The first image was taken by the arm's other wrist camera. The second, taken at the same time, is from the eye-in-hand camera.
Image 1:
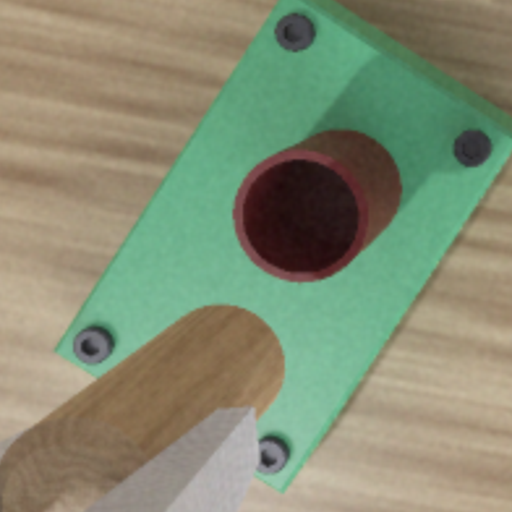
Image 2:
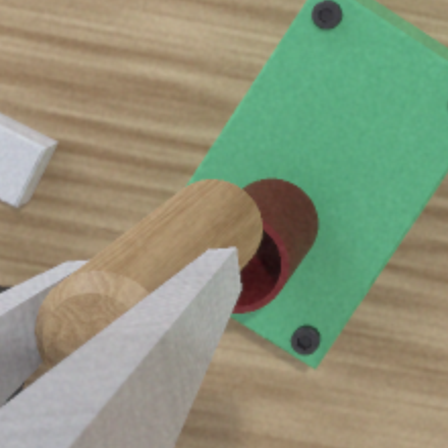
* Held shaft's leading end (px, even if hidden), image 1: (227, 360)
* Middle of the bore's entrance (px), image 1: (300, 216)
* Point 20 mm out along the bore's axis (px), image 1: (256, 247)
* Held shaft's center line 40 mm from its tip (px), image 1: (86, 488)
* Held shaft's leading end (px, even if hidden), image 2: (217, 223)
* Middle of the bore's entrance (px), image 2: (236, 263)
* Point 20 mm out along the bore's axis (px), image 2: (198, 307)
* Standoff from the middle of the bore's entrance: 20.6 mm
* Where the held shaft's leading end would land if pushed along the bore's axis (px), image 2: (255, 187)
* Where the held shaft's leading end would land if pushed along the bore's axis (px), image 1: (276, 316)
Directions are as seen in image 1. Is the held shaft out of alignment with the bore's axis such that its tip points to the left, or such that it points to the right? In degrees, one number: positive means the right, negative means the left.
0.0
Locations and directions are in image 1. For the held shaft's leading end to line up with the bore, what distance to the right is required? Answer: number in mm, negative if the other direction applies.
4.0
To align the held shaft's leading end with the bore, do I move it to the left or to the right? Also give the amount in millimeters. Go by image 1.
Right, 4.0 mm
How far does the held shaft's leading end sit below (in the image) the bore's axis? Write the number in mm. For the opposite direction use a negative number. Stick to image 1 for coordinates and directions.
15.0
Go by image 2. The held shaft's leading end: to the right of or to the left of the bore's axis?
Right
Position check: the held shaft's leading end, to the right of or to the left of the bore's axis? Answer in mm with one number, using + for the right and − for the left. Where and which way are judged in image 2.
4.0
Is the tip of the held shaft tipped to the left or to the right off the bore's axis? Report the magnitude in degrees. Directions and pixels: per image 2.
0.0°
